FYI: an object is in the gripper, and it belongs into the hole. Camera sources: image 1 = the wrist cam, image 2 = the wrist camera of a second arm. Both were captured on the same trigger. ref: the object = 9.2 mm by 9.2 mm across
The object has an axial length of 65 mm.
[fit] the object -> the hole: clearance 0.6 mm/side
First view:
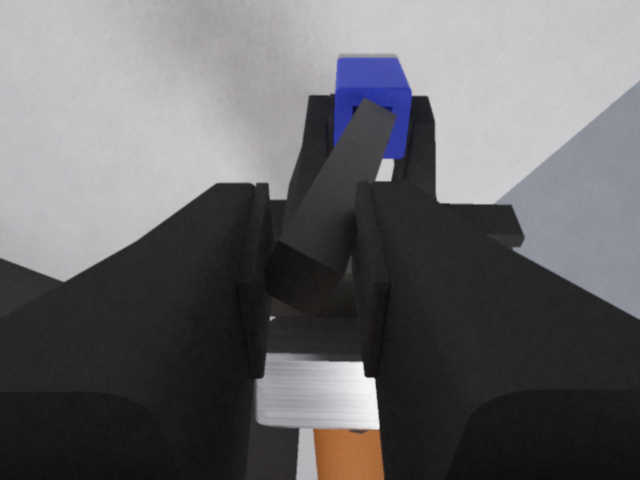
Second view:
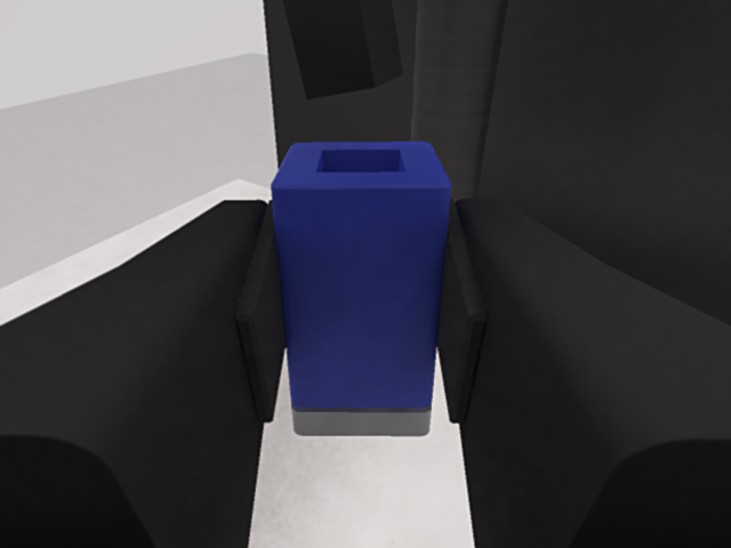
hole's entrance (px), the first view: (371, 125)
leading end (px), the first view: (371, 122)
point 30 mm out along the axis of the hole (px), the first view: (378, 177)
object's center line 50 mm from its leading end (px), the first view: (324, 223)
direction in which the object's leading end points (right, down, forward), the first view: [0.27, -0.54, 0.80]
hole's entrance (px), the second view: (360, 160)
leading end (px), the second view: (356, 87)
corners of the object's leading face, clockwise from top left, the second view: (306, 99), (340, 86), (403, 74), (374, 87)
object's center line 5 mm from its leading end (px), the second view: (347, 43)
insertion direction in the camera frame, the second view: [0.01, 0.88, 0.48]
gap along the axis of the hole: 8.1 mm
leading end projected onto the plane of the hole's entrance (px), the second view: (356, 152)
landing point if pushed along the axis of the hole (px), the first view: (370, 111)
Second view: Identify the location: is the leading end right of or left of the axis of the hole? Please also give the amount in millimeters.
left, 0.5 mm
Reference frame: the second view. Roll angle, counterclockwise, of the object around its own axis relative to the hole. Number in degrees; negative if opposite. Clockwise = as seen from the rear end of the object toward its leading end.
-24
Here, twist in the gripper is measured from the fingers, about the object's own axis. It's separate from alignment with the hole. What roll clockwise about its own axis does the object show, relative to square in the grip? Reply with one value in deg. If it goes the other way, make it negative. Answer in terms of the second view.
25
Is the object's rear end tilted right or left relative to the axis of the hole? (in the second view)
left
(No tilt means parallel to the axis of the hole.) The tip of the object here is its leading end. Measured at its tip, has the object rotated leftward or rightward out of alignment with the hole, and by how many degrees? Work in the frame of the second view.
Rightward, 12°
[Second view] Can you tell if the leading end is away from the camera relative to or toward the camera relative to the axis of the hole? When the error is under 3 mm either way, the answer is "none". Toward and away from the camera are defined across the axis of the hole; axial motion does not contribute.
away
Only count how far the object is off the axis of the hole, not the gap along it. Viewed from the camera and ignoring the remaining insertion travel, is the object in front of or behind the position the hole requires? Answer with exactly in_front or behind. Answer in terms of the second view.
behind
